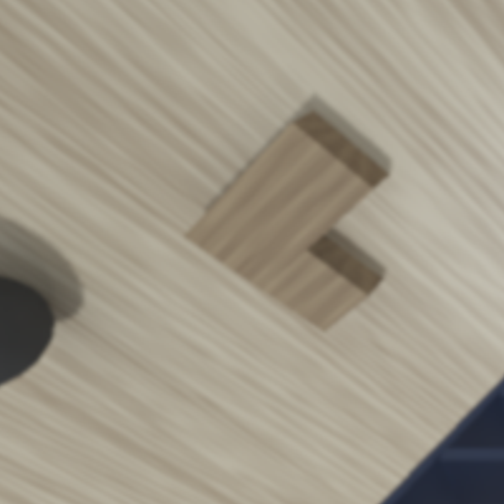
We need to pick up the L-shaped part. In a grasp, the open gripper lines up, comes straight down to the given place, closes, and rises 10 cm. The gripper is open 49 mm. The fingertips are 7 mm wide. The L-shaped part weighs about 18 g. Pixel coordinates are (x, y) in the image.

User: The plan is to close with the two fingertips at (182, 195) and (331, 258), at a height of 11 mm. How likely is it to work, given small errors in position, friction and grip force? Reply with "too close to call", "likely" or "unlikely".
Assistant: too close to call
